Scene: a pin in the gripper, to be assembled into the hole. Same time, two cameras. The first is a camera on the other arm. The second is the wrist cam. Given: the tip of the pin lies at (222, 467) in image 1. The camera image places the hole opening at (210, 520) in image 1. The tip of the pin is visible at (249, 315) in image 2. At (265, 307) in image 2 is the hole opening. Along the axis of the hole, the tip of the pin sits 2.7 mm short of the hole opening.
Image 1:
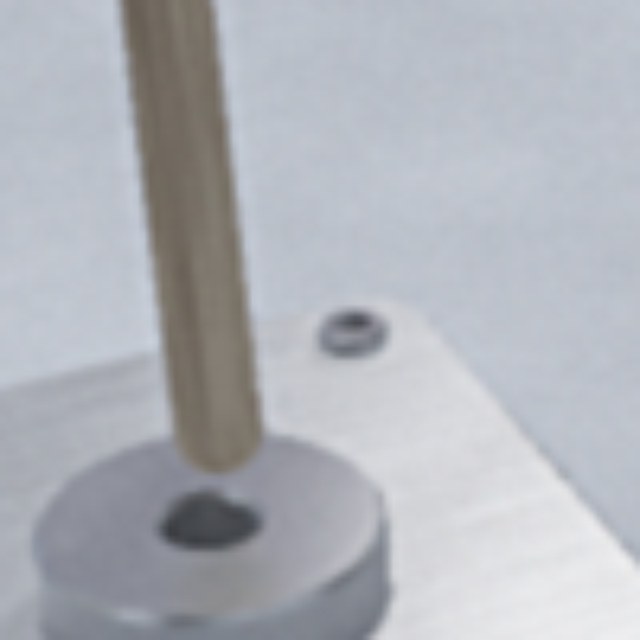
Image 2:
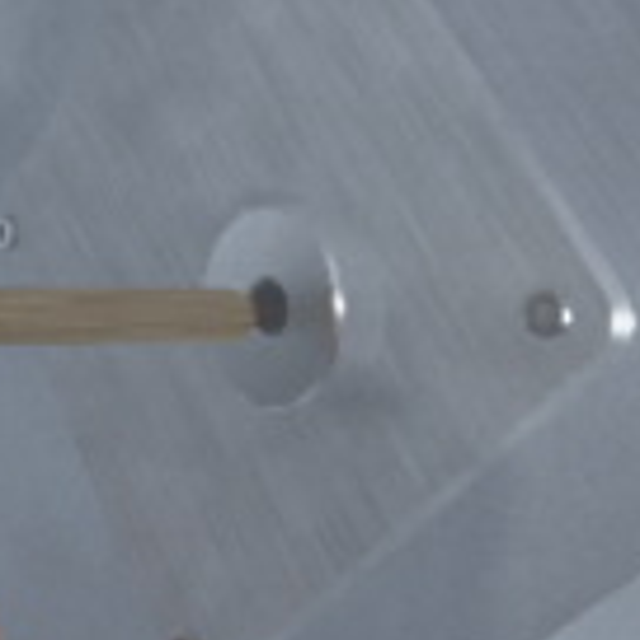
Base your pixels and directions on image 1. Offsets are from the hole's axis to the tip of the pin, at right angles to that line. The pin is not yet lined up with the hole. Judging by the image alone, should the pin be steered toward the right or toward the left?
Toward the left
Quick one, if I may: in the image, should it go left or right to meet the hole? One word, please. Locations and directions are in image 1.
left
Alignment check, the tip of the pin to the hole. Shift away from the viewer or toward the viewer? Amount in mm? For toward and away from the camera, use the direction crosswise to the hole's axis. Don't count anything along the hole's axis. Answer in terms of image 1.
toward, 1 mm
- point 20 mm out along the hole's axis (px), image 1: (185, 193)
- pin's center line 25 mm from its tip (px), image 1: (172, 52)
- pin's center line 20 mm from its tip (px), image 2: (57, 315)
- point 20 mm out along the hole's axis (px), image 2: (78, 317)
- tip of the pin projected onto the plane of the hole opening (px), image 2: (273, 314)
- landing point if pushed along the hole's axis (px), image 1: (225, 510)
